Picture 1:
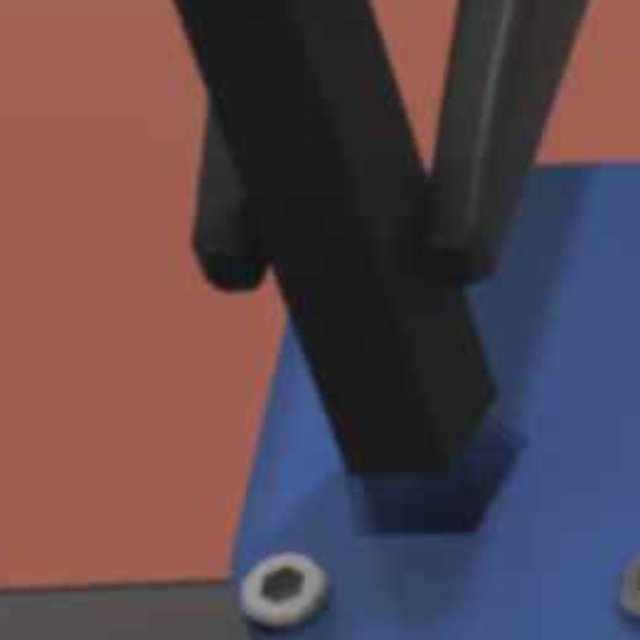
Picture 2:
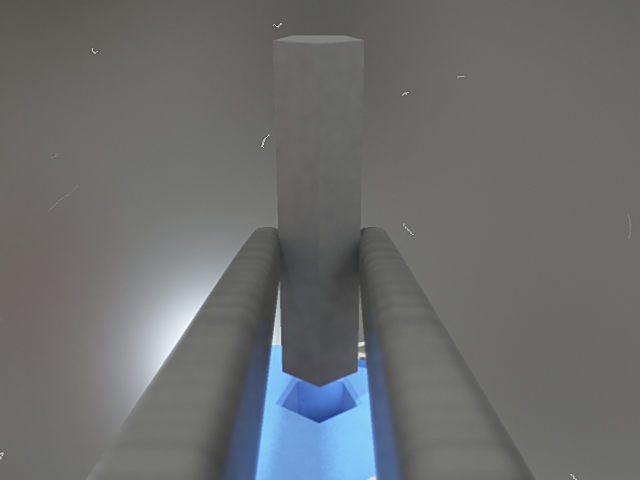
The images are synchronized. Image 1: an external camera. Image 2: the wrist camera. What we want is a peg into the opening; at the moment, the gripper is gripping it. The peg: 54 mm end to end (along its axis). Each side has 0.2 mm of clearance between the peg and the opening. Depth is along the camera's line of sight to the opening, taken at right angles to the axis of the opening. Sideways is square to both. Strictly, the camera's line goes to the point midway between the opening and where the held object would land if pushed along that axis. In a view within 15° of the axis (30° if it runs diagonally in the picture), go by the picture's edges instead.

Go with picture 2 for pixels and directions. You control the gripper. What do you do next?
It's lined up and straight, so guide it straight in.
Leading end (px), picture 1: (411, 417)
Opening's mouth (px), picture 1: (429, 469)
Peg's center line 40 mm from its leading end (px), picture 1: (286, 57)
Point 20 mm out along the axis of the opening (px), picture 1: (371, 300)
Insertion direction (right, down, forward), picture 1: [0.11, 0.71, 0.70]
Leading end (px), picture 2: (320, 365)
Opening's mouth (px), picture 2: (319, 395)
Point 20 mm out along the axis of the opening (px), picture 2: (319, 291)
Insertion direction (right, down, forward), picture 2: [0.00, 0.93, 0.36]
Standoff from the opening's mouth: 6.1 mm
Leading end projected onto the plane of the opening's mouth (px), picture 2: (320, 395)
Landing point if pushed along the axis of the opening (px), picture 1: (428, 467)
